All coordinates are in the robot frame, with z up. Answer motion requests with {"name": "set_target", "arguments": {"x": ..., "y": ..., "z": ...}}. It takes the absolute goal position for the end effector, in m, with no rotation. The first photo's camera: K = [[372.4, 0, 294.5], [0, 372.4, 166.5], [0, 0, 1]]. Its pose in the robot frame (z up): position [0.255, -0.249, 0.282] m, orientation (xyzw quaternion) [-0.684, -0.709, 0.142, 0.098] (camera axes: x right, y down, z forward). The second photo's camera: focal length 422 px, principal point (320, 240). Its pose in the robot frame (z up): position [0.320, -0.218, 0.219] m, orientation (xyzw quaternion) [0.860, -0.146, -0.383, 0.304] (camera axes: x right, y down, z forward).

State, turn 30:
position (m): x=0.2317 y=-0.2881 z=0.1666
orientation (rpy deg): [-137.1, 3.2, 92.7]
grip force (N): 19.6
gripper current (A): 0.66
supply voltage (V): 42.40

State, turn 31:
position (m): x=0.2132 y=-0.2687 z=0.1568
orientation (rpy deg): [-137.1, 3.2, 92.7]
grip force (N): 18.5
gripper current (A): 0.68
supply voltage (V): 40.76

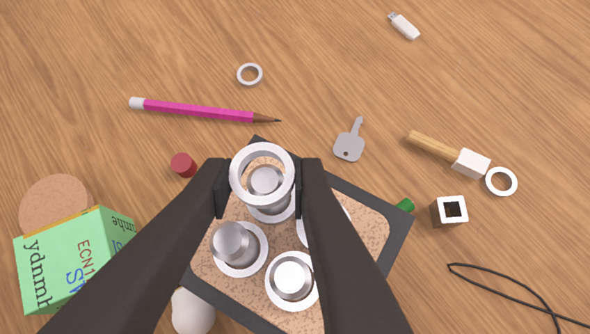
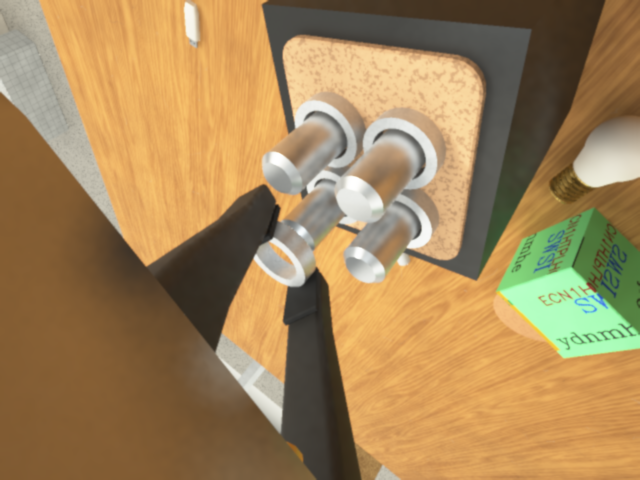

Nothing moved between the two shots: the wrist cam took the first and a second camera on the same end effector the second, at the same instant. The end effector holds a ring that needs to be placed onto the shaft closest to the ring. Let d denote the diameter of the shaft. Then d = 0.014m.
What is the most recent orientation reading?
[-137.1, 3.2, 92.7]
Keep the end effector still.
{"name": "set_target", "arguments": {"x": 0.2132, "y": -0.2687, "z": 0.1568}}
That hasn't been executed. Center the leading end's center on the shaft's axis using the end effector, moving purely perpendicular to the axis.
{"name": "set_target", "arguments": {"x": 0.2130, "y": -0.2688, "z": 0.1568}}
